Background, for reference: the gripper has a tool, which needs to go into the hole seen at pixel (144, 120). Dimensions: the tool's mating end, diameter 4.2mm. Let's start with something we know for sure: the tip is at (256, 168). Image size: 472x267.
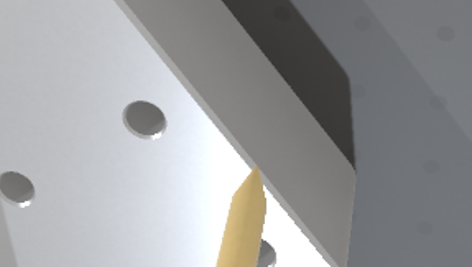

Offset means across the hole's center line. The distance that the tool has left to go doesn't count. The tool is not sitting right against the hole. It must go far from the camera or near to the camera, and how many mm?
Far from the camera, by 9 mm.
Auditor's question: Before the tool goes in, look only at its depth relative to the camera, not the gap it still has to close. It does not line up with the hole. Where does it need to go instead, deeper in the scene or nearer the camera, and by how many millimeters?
Deeper in the scene, 9 mm
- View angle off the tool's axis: 38°
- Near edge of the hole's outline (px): (149, 104)
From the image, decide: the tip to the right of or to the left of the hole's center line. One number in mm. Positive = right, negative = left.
15
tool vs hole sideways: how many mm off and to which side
15 mm, right
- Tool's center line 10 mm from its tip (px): (244, 226)
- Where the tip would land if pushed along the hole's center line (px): (270, 110)
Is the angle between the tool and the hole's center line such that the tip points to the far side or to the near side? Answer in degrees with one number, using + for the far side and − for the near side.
3
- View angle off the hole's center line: 41°
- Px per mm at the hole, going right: 7.3
